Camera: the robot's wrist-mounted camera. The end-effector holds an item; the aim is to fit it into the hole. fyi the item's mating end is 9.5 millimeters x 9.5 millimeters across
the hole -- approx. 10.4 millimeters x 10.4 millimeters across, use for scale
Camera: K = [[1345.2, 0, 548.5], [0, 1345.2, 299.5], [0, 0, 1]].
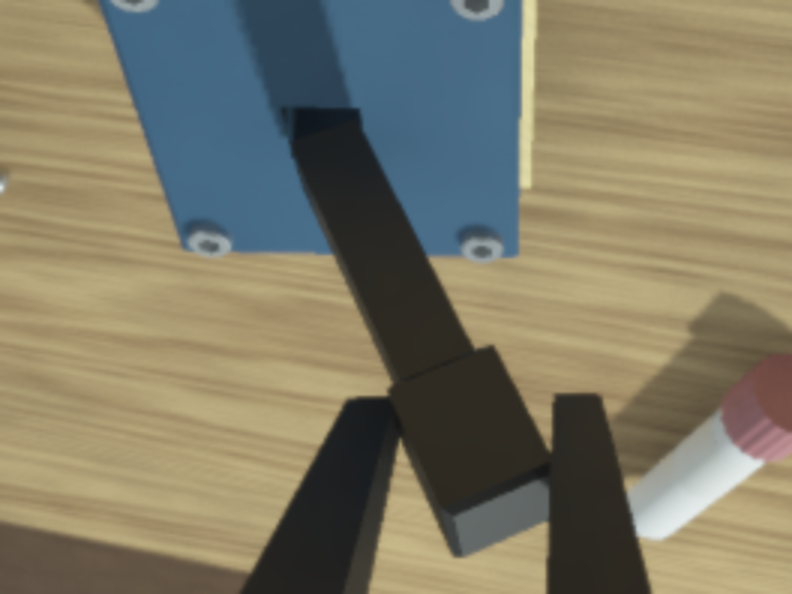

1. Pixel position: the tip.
[329, 154]
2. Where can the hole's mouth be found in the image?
[324, 133]
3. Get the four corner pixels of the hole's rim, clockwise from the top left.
[280, 107], [359, 108], [366, 159], [291, 157]
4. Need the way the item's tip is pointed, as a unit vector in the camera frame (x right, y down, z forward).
[-0.42, -0.75, 0.52]
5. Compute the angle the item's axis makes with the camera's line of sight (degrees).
49 deg
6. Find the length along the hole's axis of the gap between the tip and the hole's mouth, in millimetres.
3.4 mm
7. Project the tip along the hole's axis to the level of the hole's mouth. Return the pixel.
[331, 134]
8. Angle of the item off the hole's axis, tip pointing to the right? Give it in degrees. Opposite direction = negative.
-24
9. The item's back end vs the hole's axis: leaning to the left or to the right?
Right
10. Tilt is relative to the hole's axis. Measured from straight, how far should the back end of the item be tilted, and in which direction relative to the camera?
7°, away from the camera
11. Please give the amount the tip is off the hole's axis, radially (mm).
0.9 mm
